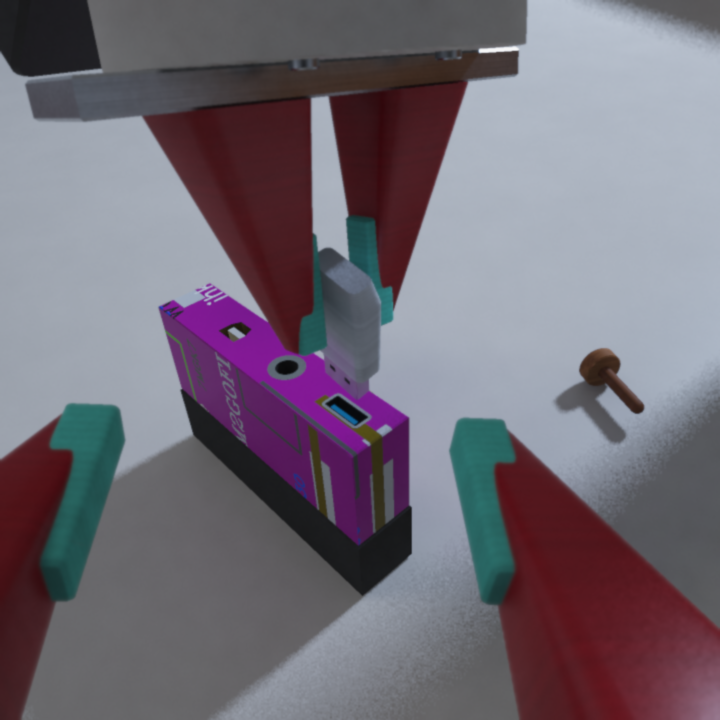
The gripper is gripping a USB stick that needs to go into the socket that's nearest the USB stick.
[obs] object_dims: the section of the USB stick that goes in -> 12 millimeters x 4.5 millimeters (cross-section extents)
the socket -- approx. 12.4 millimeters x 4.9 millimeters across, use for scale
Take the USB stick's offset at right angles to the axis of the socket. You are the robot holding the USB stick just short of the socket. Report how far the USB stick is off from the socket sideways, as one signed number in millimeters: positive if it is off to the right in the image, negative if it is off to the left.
+1 mm
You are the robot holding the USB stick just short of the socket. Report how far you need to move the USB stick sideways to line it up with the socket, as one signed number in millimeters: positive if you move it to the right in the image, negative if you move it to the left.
-1 mm
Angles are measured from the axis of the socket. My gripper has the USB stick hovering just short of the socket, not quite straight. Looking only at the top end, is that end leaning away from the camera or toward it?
Toward the camera.
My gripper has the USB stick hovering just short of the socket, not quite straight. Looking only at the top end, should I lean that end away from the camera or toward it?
Away from the camera.
